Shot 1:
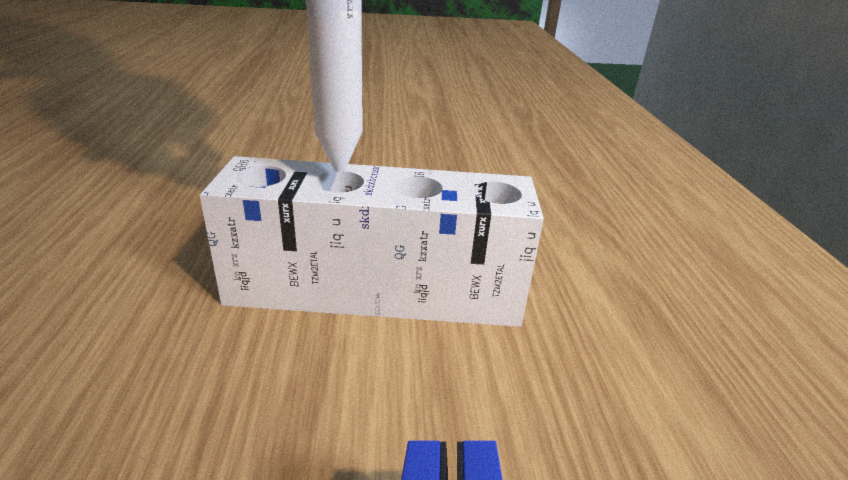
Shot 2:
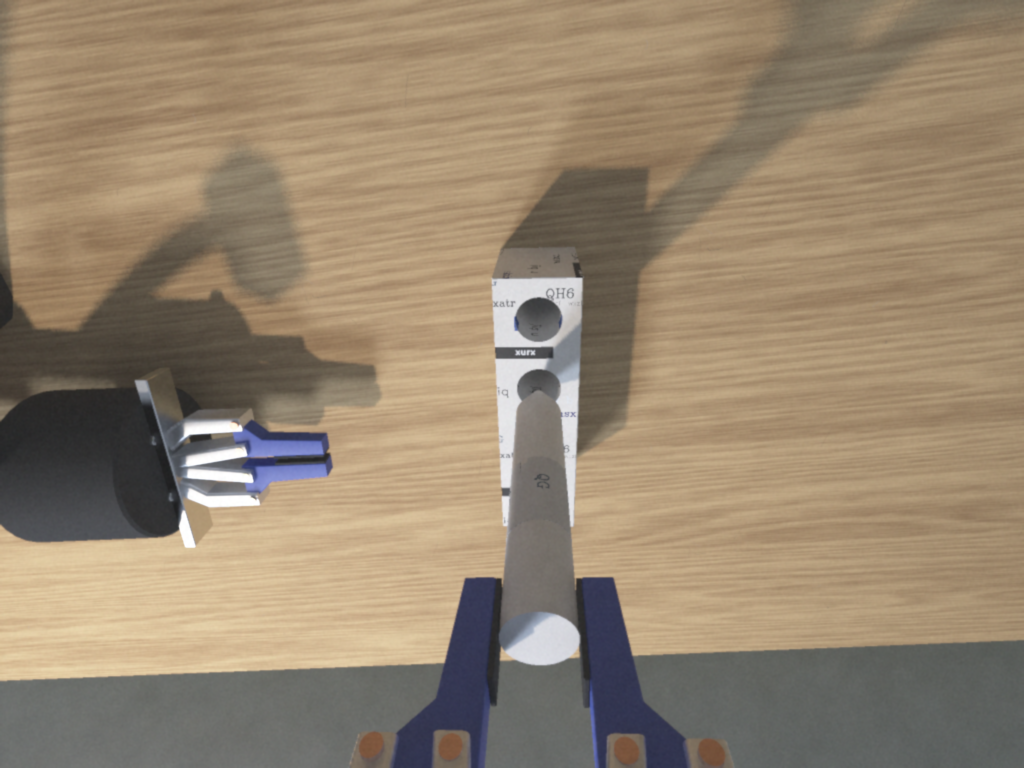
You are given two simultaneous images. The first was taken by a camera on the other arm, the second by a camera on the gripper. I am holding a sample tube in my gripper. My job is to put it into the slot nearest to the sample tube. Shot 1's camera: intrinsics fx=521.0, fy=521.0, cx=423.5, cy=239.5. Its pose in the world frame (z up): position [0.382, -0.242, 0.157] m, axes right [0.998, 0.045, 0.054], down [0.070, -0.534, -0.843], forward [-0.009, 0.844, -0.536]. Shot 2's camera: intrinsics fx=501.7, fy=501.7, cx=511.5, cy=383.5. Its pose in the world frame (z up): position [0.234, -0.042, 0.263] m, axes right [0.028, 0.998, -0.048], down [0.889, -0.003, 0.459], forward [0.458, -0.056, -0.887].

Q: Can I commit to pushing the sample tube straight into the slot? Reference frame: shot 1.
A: Yes. It's lined up and straight, so push it straight in.
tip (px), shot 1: [339, 169]
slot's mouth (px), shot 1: [340, 181]
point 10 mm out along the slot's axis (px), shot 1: [339, 159]
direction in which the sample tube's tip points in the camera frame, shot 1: [-0.05, 0.84, 0.53]
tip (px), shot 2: [538, 395]
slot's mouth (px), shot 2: [538, 389]
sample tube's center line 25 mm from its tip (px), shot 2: [538, 424]
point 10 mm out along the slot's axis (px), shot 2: [538, 399]
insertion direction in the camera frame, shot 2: [0.05, -0.46, 0.89]
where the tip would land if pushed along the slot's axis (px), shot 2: [538, 389]
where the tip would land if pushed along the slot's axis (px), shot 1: [340, 181]
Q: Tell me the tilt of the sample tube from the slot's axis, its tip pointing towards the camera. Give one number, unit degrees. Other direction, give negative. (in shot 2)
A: 0
